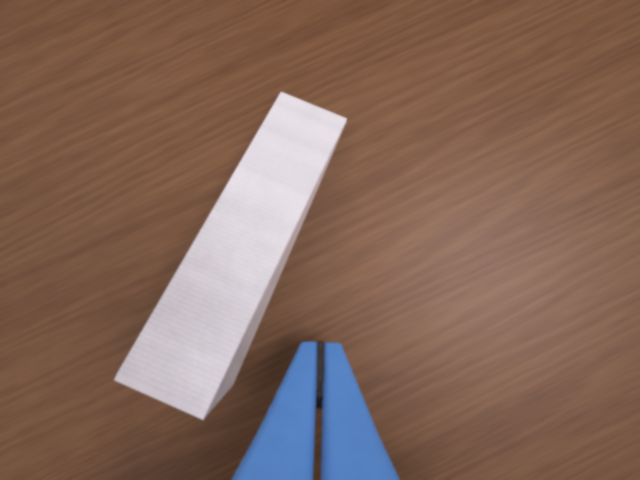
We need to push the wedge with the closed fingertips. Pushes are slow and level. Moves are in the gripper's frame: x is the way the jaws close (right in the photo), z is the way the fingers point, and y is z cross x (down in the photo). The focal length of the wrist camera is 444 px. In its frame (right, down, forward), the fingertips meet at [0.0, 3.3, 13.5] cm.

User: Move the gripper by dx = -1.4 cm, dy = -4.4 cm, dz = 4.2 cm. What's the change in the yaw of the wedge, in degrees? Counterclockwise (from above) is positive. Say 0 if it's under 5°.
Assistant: 15

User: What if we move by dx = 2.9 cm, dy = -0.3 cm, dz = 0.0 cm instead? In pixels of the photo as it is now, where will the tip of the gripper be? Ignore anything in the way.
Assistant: [419, 343]
